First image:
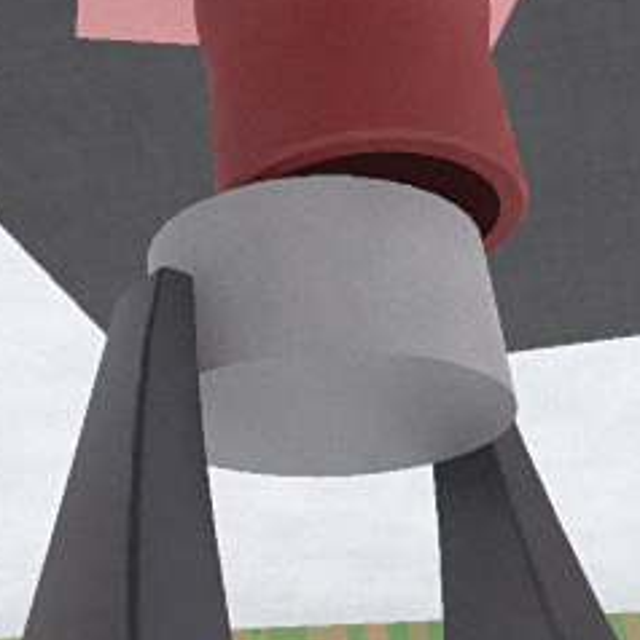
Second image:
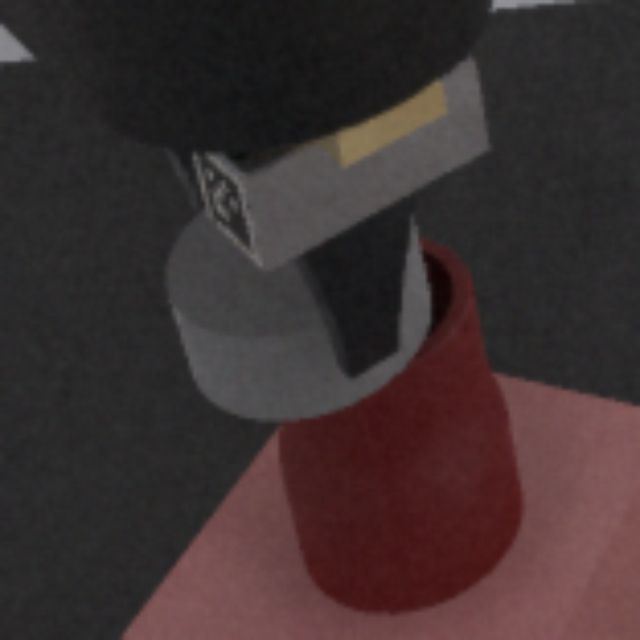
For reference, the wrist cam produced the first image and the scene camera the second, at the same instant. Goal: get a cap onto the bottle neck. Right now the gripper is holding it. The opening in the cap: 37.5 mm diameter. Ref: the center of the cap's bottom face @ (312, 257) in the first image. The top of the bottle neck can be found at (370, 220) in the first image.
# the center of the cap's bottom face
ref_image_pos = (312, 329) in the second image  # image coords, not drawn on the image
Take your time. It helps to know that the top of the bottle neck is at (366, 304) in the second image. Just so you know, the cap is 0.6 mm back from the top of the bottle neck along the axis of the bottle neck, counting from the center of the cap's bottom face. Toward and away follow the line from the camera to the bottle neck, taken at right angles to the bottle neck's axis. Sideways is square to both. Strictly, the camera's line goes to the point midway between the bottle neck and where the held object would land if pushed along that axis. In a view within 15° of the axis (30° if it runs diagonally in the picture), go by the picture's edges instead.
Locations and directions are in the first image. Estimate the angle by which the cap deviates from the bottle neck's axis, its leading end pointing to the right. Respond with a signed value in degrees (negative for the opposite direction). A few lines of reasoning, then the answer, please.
Leading end at (312, 257)
10 mm back along its center line: (321, 341)
If it were straight, that would be at (321, 340)
The difference has a component of 0.5 px to the left
At about 8.77 px/mm, that's 0.5 / 8.77 = 0.1 mm
Its back end leans asin(0.1 / 10) = 1° that way, so its leading end points to the right
Answer: 1

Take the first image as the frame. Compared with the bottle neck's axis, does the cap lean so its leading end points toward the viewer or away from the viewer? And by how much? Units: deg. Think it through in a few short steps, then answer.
Leading end at (312, 257)
10 mm back along its center line: (321, 341)
If it were straight, that would be at (321, 340)
The difference has a component of 0.9 px away from the viewer
At about 3.65 px/mm, that's 0.9 / 3.65 = 0.2 mm
Its back end leans asin(0.2 / 10) = 1° that way, so its leading end points toward the viewer
Answer: 1 degree toward

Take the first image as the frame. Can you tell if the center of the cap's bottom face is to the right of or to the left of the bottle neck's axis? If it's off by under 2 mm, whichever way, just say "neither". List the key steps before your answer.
Leading end at (312, 257), bottle neck at (370, 220)
Gap along the axis ≈ 0.6 mm
Pushed straight on, it lands at (312, 252)
Its miss has a component of 62.0 px to the left
Scale that way ≈ 8.44 px/mm
Offset = 62.0 / 8.44 = 7.3 mm
Answer: left

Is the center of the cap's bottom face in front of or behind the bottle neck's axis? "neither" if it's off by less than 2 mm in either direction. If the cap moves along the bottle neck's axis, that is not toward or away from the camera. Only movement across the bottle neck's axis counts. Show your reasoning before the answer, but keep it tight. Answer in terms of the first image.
The first image: leading end at (312, 257), bottle neck at (370, 220)
The second image: leading end at (312, 329), bottle neck at (366, 304)
Let g be the gap along the axis, d the offset away from the first image's camera, and s the offset to the right in the first image
s ≈ -7.3 mm
In the first image it looks 3.6 mm out along the axis: 0.88 g + 0.47 d + 0.02 s = 3.6
In the second image it looks -1.6 mm out along the axis: 0.75 g - 0.6 d - 0.26 s = -1.6
Solving: g = 0.7 mm, d = 6.7 mm
Answer: behind

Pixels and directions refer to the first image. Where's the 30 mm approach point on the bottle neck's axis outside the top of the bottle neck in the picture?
(414, 511)

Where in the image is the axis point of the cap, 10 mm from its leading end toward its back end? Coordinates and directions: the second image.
(301, 285)

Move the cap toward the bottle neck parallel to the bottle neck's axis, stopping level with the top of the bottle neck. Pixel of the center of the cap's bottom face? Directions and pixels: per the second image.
(313, 332)

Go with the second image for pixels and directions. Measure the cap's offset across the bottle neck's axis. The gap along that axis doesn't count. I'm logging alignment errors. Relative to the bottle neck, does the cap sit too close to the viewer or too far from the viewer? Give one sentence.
It sits too close to the viewer.

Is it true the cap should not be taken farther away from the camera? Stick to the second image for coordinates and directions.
No
